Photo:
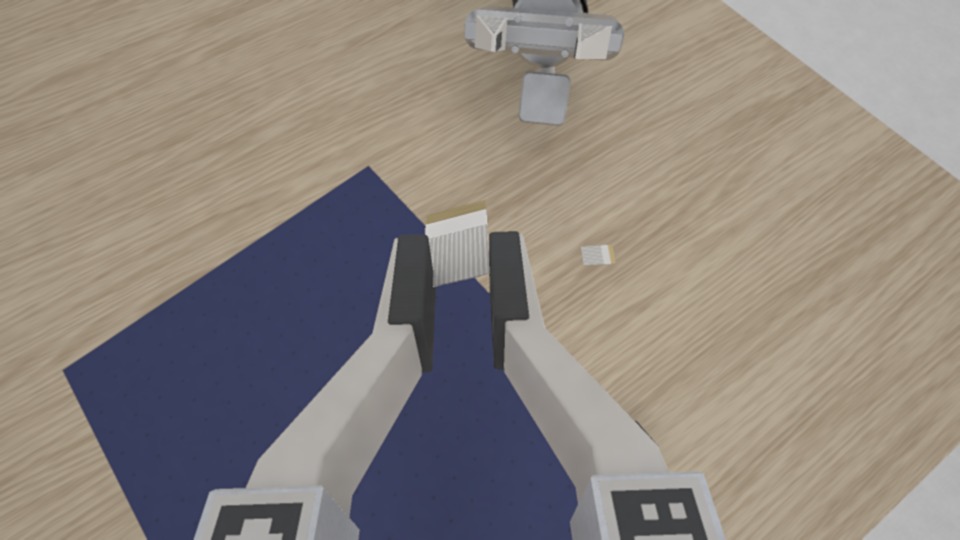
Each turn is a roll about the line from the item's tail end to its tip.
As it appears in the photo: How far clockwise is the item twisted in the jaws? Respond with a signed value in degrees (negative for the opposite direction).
-16
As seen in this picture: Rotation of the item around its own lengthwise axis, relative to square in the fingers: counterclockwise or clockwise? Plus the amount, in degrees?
counterclockwise, 16 deg
